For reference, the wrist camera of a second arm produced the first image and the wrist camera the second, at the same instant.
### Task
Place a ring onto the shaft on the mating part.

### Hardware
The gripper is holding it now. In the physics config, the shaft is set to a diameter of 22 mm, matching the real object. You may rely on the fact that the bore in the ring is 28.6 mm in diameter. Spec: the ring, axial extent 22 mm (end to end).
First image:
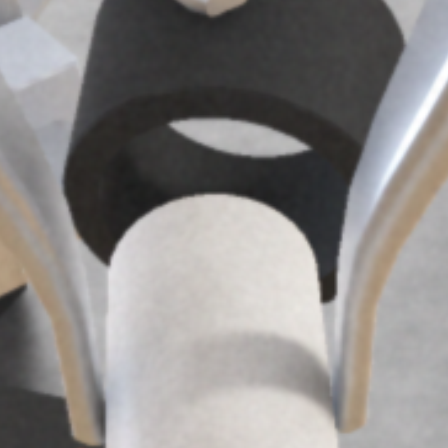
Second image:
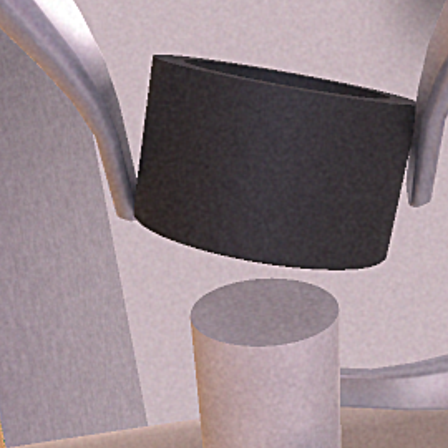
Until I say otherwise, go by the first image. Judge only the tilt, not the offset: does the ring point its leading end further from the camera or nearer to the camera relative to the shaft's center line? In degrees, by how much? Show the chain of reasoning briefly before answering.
Leading end at (227, 215)
20 mm back along its center line: (248, 78)
If it were straight, that would be at (221, 111)
The difference has a component of 35.4 px nearer to the camera
At about 7.79 px/mm, that's 35.4 / 7.79 = 4.5 mm
Its back end leans asin(4.5 / 20) = 13° that way, so its leading end points further from the camera
So: 13 deg further

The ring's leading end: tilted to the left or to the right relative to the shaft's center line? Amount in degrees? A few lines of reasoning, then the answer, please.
Leading end at (227, 215)
20 mm back along its center line: (248, 78)
If it were straight, that would be at (221, 111)
The difference has a component of 28.5 px to the right
At about 8.56 px/mm, that's 28.5 / 8.56 = 3.3 mm
Its back end leans asin(3.3 / 20) = 9° that way, so its leading end points to the left
So: 9 deg left

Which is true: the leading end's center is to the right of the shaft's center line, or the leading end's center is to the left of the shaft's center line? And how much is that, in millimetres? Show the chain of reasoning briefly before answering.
Leading end at (227, 215), shaft at (213, 283)
Gap along the axis ≈ 11.4 mm
Pushed straight on, it lands at (231, 281)
Its miss has a component of 18.9 px to the right
Scale that way ≈ 9.5 px/mm
Offset = 18.9 / 9.5 = 2.0 mm
So: 2.0 mm right

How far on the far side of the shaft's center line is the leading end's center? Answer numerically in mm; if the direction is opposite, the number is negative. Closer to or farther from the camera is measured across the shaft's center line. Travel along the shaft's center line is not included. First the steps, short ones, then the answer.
The first image: leading end at (227, 215), shaft at (213, 283)
The second image: leading end at (260, 233), shaft at (264, 310)
Let g be the gap along the axis, d the offset away from the first image's camera, and s the offset to the right in the first image
s ≈ 2.0 mm
In the first image it looks 7.2 mm out along the axis: 0.62 g - 0.78 d + 0.01 s = 7.2
In the second image it looks 11.1 mm out along the axis: 0.89 g - 0.02 d + 0.45 s = 11.1
Solving: g = 11.5 mm, d = -0.1 mm
So: -0.1
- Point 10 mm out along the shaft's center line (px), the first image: (210, 225)
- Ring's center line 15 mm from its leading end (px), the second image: (278, 127)
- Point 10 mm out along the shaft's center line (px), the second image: (261, 247)
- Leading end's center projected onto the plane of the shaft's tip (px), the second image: (264, 304)

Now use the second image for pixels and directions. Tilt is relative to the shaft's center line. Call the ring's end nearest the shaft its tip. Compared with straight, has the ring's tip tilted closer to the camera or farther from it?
Closer to the camera.

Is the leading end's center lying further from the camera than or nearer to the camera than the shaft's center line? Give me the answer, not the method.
Further
